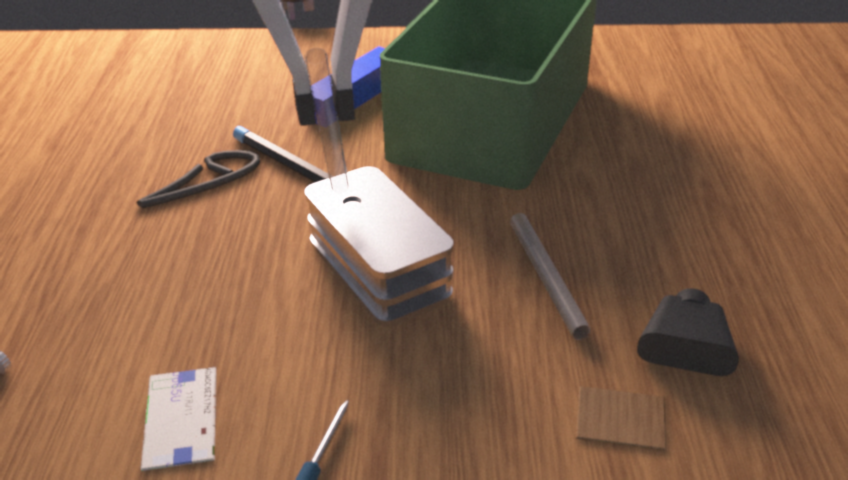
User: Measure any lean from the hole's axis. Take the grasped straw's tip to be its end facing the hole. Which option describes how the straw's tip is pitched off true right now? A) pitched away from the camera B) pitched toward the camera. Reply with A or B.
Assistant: A
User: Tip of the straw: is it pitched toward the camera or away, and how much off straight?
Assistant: Away, 20°
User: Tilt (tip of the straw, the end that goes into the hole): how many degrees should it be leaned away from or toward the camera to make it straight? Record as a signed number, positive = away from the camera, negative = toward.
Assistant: -20°
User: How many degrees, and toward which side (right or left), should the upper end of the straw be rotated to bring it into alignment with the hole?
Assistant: 3° to the right
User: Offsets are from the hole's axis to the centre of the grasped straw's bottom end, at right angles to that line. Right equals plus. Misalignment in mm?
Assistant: -5.3 mm
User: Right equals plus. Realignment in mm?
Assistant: 5.3 mm
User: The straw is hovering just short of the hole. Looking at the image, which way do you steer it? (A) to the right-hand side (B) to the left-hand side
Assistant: A
